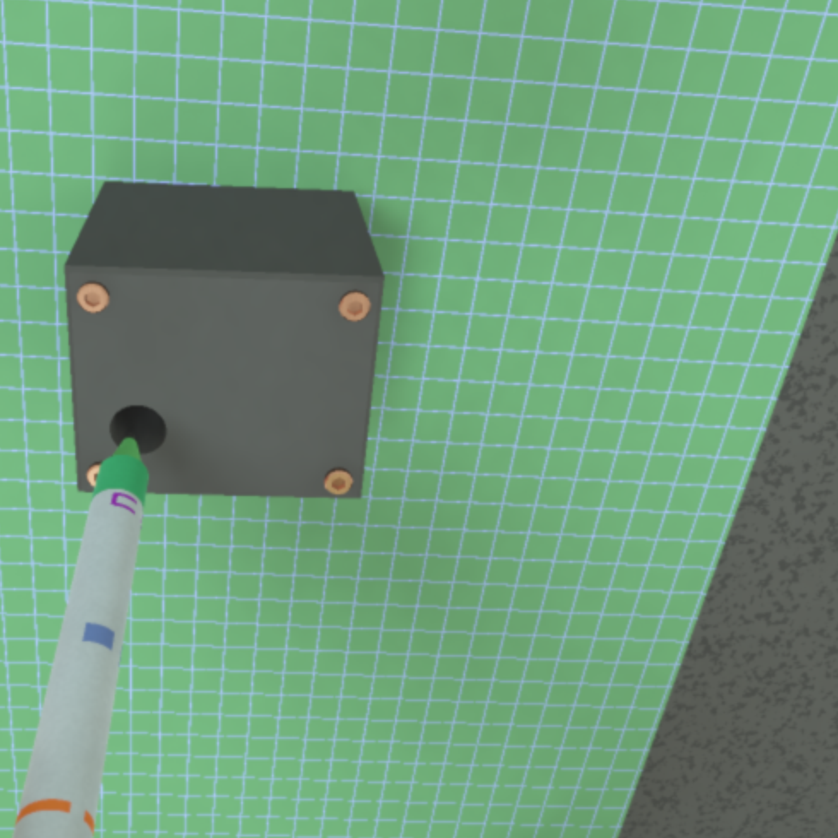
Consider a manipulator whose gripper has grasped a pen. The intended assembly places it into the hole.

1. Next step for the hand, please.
Tilt the pen's back end 3° toward the viewer, pivoting on its leading end. Move the pen 1.1 mm to the right and 3.1 mm away from the viewer. Then push it straight in.
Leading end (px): [131, 434]
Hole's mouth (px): [138, 430]
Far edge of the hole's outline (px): [133, 453]
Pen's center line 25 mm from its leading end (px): [116, 510]
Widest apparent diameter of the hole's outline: 57 px
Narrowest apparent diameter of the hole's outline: 49 px
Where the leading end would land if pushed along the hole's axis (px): [135, 416]
